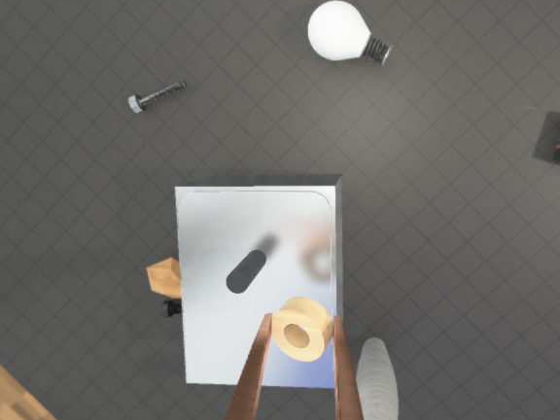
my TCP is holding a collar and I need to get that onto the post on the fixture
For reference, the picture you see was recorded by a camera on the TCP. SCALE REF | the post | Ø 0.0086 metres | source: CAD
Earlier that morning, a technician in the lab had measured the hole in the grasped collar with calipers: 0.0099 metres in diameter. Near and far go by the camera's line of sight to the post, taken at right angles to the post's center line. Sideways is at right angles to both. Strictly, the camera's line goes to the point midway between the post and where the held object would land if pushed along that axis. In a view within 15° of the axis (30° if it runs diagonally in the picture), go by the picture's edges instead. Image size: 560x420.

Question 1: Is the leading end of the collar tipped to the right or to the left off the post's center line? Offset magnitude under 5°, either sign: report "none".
Right

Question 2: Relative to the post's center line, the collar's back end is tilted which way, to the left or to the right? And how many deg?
Left, 10°

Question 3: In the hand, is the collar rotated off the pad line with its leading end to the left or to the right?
Right

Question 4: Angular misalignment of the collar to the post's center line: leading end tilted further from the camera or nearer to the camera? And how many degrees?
Nearer, 21°

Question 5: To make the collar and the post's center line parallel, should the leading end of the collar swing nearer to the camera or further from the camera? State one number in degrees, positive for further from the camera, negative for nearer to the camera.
21
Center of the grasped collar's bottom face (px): [307, 321]
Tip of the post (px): [237, 282]
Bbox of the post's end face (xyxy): [225, 271, 248, 293]
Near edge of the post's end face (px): [242, 272]
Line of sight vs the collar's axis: 46°
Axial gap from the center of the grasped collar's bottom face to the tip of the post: 5.2 mm
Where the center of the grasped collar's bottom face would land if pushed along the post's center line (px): [309, 315]
